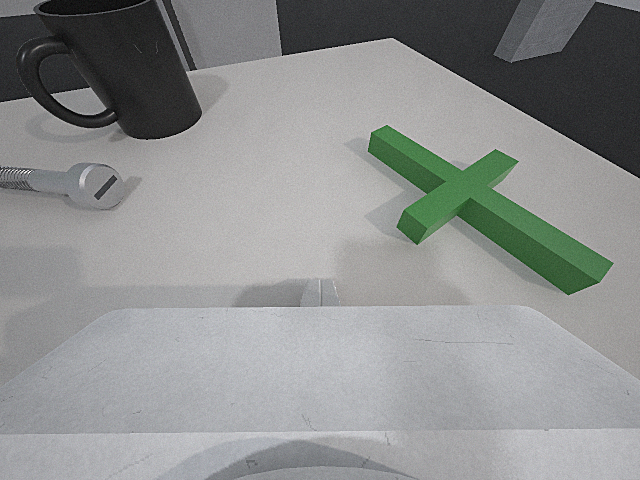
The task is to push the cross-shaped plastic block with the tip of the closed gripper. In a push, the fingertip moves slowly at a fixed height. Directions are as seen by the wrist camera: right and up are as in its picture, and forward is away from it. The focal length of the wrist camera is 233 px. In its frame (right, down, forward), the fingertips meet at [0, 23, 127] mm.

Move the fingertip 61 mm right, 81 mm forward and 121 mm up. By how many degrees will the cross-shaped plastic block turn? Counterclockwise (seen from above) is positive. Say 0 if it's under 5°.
-17

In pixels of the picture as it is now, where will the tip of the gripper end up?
[388, 130]

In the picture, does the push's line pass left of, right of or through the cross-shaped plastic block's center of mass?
Left of it
